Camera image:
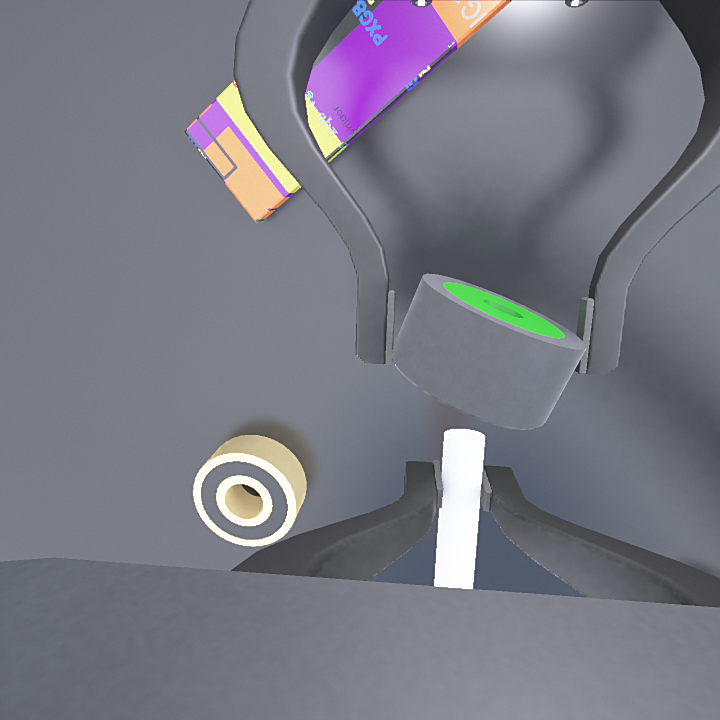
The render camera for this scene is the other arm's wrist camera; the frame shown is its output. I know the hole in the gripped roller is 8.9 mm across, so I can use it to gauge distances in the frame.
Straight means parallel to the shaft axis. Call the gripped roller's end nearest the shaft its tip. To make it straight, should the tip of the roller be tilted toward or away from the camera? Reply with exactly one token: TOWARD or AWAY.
TOWARD

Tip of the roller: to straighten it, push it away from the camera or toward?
Toward

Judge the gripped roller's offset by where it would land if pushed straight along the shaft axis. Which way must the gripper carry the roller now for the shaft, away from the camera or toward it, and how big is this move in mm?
Toward the camera, 3.5 mm.

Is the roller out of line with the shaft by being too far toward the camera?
No

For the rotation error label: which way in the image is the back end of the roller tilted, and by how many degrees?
Right, 20°

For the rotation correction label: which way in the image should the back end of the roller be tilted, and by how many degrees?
Left, 20°

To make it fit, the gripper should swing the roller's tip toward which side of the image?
Right
